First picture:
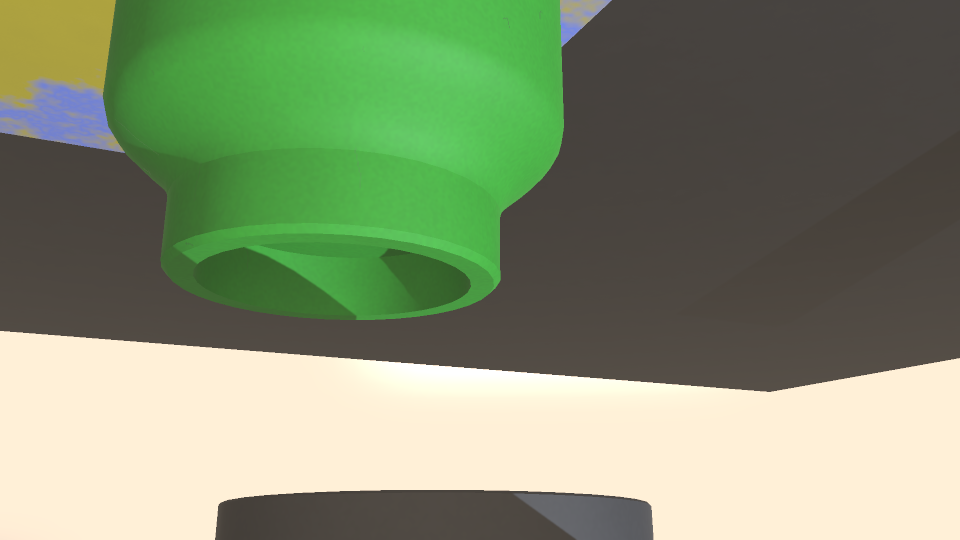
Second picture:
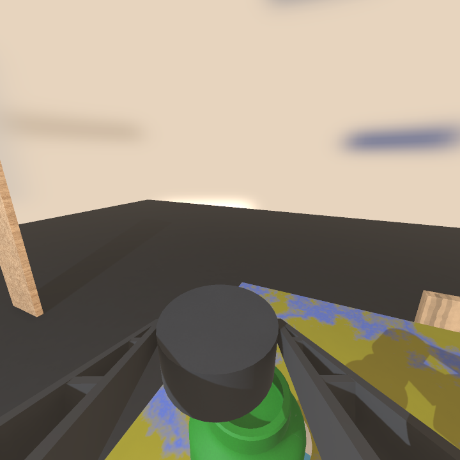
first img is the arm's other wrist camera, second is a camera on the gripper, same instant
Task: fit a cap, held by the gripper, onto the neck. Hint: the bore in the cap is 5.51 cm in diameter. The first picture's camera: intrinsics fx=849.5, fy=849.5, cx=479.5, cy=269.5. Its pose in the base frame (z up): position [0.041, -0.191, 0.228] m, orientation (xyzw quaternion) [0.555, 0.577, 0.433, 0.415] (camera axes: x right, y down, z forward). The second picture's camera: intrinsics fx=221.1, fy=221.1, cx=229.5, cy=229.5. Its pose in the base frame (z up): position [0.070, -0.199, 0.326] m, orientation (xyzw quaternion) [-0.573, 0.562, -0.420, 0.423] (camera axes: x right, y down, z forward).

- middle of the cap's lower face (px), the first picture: (437, 506)
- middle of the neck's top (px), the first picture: (335, 284)
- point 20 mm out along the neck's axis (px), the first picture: (329, 409)
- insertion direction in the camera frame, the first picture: [0.00, -0.96, 0.28]
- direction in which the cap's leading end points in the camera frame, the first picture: [0.00, -0.95, 0.33]
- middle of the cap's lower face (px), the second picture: (218, 359)
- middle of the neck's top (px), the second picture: (247, 388)
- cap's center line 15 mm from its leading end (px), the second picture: (218, 337)
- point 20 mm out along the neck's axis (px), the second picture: (248, 363)
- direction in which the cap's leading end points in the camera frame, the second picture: [-0.01, 0.94, 0.34]
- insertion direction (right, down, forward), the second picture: [-0.01, 0.96, 0.29]
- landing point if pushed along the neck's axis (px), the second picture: (219, 407)
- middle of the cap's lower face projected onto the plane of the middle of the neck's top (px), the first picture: (440, 265)
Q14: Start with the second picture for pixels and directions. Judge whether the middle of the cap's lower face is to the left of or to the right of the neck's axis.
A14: left
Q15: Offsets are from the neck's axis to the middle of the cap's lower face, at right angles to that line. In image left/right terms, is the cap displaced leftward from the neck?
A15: Yes
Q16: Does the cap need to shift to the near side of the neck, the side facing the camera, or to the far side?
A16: far
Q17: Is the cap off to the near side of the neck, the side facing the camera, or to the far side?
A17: near
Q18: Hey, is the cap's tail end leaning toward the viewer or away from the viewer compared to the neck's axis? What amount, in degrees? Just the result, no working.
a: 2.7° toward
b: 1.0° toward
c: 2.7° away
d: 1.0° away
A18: a
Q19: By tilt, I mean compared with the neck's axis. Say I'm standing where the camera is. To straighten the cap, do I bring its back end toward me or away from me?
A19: Away
